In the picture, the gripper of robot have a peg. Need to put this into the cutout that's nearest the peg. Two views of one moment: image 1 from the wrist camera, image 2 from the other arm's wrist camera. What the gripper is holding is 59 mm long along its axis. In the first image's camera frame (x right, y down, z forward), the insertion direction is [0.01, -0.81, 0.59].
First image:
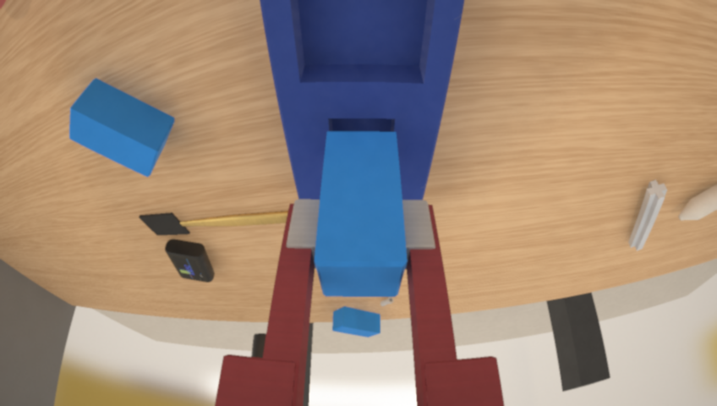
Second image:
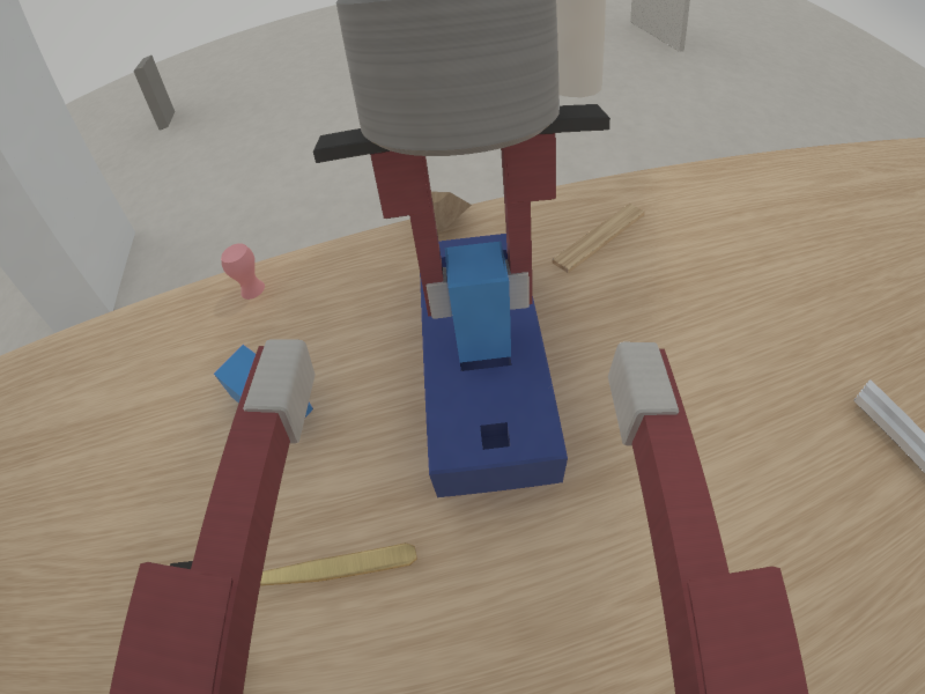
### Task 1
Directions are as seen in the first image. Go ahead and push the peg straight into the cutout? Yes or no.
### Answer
Yes. It's lined up and straight, so push it straight in.
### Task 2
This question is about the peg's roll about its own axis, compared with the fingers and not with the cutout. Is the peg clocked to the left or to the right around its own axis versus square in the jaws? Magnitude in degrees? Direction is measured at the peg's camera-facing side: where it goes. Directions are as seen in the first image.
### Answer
0°
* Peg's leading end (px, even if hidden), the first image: [361, 153]
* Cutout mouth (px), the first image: [361, 142]
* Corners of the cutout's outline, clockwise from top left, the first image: [328, 118], [395, 118], [390, 164], [332, 163]
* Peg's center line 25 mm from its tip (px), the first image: [361, 200]
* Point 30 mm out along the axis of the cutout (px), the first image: [361, 196]
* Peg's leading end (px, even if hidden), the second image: [482, 340]
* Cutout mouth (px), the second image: [483, 348]
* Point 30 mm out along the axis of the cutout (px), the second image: [480, 312]
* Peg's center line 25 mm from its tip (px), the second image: [480, 310]
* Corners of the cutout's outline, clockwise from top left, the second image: [457, 332], [505, 326], [511, 365], [460, 371]
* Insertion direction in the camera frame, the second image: [0.09, 0.61, 0.79]
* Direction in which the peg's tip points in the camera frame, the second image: [0.09, 0.61, 0.79]
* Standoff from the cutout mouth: 6.8 mm
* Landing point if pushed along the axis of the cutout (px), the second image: [483, 348]
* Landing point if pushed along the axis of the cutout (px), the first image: [361, 142]
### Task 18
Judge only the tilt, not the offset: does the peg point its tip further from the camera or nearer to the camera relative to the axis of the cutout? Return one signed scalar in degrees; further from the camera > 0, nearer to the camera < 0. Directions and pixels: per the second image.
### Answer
0
